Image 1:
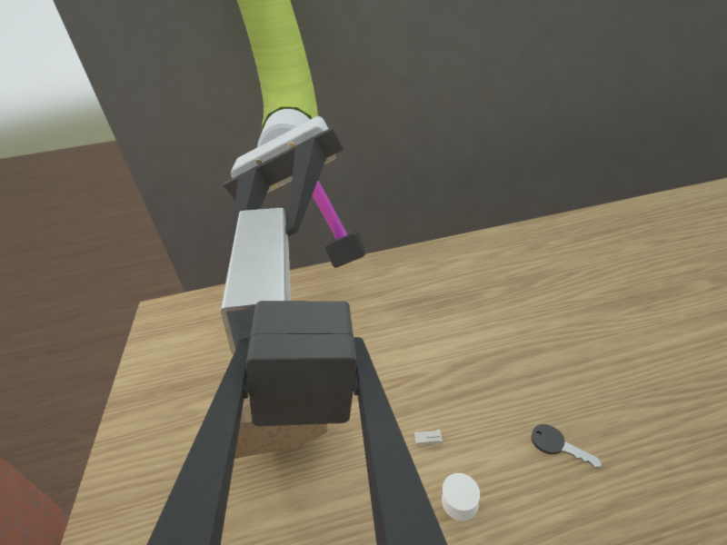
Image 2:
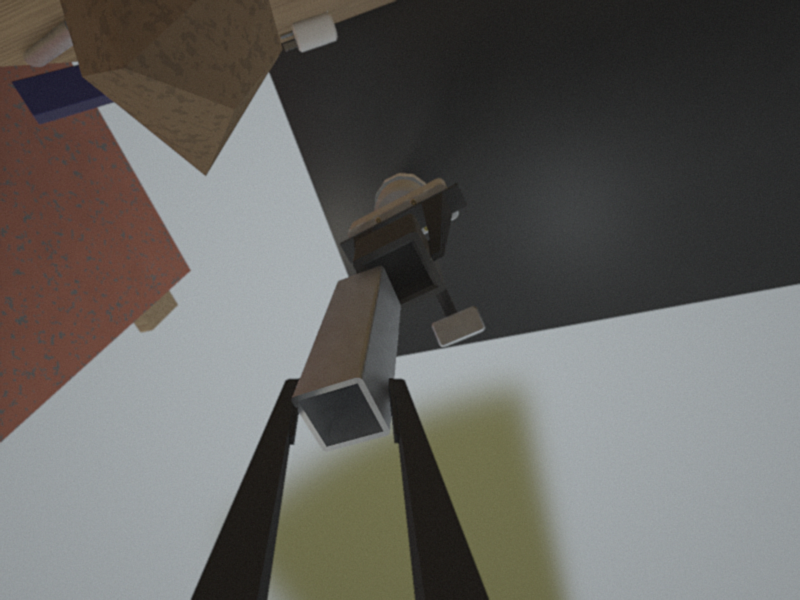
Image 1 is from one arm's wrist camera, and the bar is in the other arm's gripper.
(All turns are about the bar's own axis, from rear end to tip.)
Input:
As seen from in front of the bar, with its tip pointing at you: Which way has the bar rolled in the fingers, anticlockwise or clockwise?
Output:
Clockwise

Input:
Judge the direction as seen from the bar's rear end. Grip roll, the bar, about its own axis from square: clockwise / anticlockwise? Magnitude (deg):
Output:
Anticlockwise, 26 deg

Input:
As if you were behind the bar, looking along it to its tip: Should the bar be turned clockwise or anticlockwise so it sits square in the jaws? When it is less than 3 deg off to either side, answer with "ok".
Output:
Clockwise

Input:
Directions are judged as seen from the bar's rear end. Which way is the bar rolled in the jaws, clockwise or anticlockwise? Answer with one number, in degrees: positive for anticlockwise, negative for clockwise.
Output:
26
